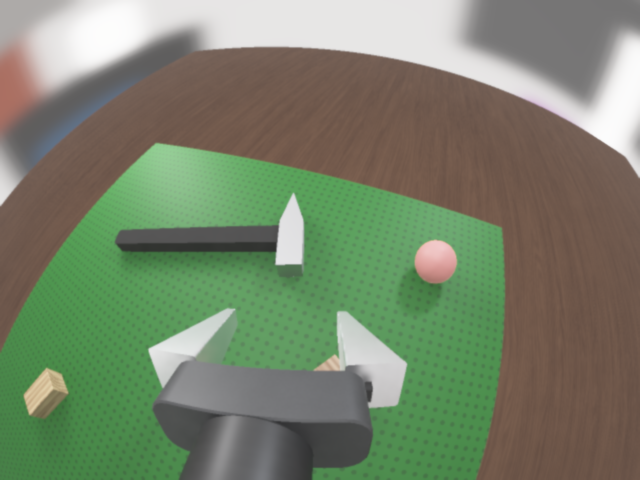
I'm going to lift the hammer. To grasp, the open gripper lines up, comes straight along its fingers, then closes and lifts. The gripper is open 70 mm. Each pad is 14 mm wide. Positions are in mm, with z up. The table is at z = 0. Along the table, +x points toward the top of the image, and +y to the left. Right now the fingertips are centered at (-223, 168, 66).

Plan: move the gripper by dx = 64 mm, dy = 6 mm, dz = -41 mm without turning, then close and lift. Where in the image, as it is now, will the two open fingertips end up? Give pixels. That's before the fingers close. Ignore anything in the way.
(252, 268) and (326, 269)

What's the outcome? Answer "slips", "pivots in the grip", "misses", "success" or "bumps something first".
misses
